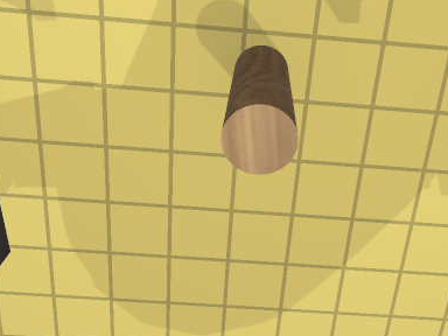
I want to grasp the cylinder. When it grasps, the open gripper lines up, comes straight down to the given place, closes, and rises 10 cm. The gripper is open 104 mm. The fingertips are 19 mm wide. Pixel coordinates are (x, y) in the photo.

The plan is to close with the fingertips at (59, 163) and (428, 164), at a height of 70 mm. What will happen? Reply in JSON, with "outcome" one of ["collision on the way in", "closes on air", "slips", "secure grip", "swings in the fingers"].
{"outcome": "closes on air"}
